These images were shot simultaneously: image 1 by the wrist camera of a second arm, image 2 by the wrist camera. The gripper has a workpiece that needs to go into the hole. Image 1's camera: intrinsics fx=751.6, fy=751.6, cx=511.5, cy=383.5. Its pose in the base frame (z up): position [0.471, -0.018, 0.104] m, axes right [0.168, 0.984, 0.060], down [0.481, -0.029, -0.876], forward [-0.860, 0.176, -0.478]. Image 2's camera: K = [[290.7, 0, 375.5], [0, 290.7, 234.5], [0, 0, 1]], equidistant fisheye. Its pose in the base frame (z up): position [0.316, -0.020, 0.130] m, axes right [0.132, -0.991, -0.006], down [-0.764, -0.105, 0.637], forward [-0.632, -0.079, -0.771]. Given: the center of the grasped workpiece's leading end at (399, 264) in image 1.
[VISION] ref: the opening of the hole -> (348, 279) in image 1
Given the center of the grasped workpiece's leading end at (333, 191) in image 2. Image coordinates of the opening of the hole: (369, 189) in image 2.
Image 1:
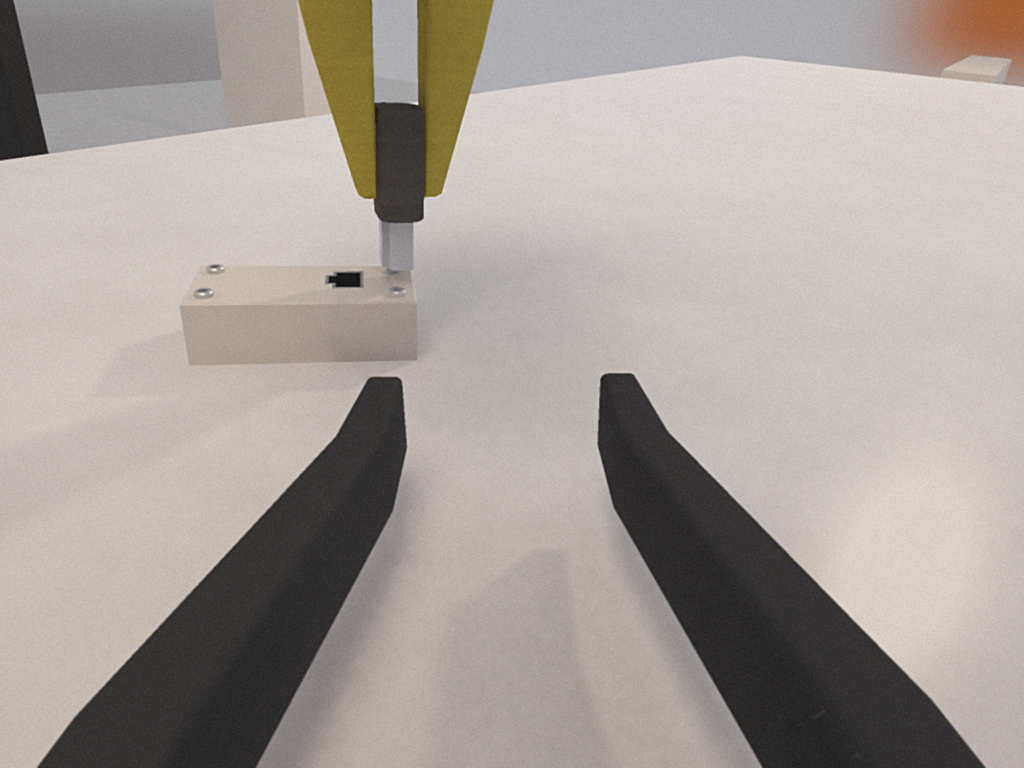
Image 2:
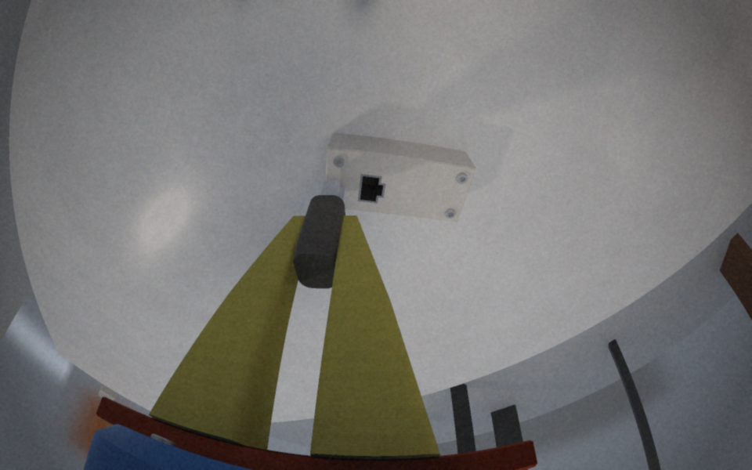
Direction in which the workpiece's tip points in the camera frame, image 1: [-0.06, 0.89, 0.45]
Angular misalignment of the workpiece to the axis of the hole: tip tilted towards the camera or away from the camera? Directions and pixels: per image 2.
Towards
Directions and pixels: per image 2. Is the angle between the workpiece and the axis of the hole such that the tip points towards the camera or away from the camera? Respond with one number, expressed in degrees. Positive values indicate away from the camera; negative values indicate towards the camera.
-2
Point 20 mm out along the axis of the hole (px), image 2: (368, 215)
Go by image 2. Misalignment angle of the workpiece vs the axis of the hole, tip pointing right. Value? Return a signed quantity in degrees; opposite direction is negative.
0
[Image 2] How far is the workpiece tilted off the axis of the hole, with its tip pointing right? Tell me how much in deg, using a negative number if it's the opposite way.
0
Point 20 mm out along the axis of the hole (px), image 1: (345, 214)
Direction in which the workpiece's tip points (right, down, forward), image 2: [0.01, -0.66, 0.75]
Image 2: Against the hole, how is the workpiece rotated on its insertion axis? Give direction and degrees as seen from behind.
Anticlockwise 8°
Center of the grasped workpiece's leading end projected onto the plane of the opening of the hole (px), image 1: (399, 278)
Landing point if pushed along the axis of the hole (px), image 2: (334, 186)
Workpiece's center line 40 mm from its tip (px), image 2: (317, 259)
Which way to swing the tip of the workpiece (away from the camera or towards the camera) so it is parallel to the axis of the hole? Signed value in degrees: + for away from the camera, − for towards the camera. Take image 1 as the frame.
2
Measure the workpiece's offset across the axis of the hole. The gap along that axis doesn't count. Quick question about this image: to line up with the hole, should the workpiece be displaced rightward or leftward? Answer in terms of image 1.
It should be displaced leftward.
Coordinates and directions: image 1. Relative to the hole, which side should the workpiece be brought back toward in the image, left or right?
Left
